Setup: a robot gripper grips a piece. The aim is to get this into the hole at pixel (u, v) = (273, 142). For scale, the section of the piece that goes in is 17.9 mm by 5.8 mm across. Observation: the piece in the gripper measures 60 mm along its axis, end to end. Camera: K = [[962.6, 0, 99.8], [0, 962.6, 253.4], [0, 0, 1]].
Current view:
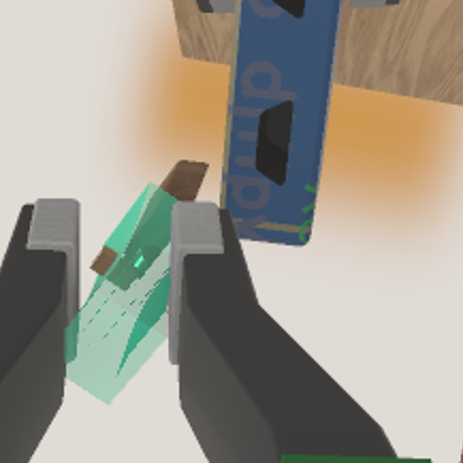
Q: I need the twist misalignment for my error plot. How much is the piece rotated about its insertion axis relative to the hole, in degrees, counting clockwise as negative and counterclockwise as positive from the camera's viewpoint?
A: -31°

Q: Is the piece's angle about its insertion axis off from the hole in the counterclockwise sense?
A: No.

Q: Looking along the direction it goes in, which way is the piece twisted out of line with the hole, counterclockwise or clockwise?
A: It's twisted 31° clockwise out of line.

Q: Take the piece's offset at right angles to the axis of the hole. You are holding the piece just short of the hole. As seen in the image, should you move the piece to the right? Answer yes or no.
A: Yes

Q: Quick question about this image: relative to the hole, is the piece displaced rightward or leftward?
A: It's displaced leftward.

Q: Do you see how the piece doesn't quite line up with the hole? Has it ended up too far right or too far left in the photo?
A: It's ended up too far left.

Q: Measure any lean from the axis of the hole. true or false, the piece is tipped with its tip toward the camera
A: true

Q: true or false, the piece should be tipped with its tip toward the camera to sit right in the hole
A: false

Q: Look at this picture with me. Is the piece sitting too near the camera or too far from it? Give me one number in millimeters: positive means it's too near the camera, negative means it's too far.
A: -15.2 mm

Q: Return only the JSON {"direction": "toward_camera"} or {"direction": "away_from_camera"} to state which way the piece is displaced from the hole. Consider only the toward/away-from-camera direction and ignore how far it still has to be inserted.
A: {"direction": "away_from_camera"}

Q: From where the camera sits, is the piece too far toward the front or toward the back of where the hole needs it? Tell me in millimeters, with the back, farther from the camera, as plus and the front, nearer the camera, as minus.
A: +15.2 mm
